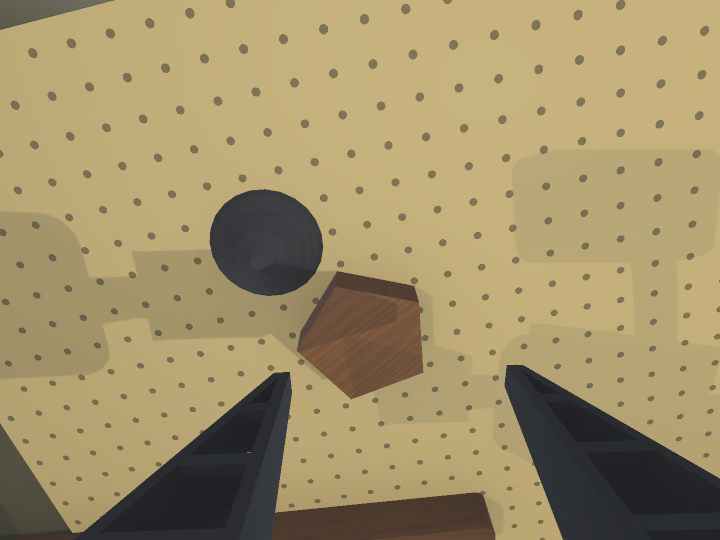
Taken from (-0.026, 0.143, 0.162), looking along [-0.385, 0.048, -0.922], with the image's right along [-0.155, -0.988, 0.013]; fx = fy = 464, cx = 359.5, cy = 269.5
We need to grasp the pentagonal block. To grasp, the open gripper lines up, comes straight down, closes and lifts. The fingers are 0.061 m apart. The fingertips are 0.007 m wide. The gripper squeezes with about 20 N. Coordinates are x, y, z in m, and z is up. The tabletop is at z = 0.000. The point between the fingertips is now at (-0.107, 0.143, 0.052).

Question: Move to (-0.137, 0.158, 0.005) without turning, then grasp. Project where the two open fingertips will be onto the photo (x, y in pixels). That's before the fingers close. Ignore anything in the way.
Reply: (285, 376) and (436, 372)

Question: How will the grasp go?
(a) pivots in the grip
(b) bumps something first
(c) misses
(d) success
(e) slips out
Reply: e

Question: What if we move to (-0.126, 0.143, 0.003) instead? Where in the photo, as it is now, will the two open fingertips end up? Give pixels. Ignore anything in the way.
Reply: (316, 344) and (469, 339)

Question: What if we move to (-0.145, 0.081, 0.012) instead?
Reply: (481, 378) and (638, 373)
